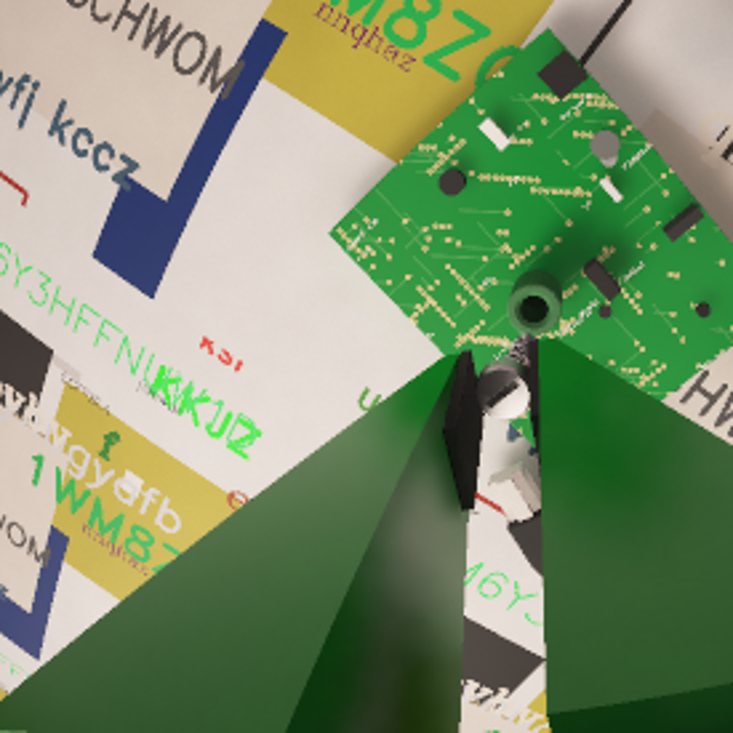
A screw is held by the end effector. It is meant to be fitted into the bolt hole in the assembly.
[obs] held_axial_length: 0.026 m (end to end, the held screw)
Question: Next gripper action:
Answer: Tilt the screw's rear end 6.2° to the right and 3.0° nearer to the camera, pivoting on its tip. Then push it straight in.

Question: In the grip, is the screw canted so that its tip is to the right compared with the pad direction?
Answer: yes
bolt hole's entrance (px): (533, 310)
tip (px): (527, 345)
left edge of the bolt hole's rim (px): (519, 307)
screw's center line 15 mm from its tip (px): (514, 371)
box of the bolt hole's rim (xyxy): [519, 296, 548, 324]
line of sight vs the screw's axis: 23.1°
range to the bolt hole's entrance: 19.0 cm
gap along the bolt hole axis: 27.5 mm
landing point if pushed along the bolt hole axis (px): (534, 310)
